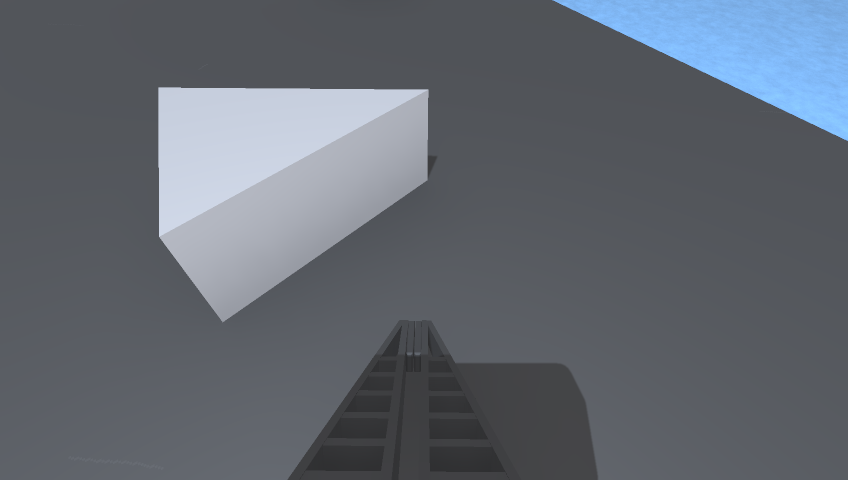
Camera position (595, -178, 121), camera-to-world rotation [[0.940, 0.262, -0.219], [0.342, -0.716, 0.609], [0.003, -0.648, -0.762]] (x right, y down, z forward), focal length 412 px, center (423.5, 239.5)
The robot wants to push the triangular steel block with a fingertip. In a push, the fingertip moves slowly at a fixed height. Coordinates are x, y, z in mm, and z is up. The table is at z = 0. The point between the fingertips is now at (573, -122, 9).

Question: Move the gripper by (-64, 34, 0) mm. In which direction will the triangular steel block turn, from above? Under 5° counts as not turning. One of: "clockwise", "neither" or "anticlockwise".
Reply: neither
